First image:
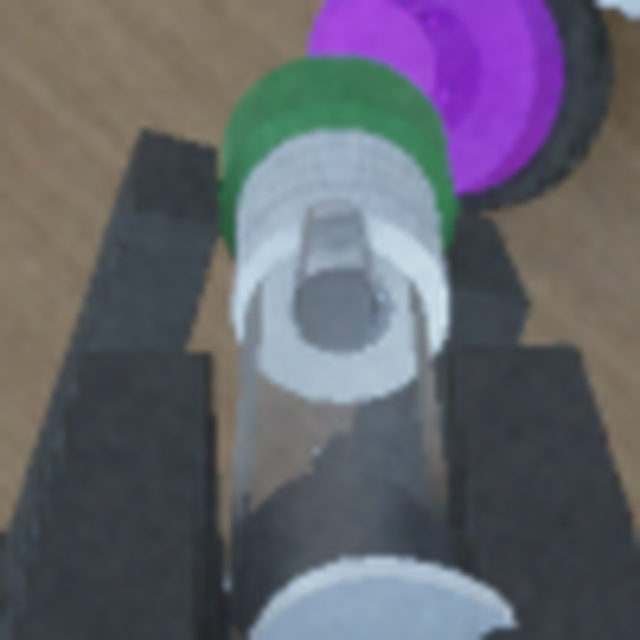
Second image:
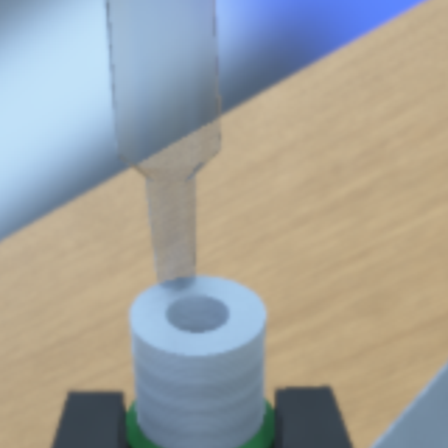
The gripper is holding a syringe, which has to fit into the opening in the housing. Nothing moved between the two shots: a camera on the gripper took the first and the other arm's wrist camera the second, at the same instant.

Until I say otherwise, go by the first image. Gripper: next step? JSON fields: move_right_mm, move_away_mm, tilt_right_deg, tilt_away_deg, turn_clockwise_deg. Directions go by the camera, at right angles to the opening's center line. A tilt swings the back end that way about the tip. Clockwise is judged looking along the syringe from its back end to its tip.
{"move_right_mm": 0.2, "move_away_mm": 6.4, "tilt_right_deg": 1, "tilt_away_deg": 4, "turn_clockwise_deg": 0}
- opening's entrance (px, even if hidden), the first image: [341, 310]
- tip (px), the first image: [334, 226]
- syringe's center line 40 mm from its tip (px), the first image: [339, 525]
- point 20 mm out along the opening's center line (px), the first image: [349, 468]
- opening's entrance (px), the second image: [197, 313]
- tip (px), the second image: [176, 279]
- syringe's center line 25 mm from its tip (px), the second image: [163, 63]
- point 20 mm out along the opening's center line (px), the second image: [194, 144]
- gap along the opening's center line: 0 mm
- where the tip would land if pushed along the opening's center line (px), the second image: [176, 281]
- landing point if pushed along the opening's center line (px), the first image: [334, 224]
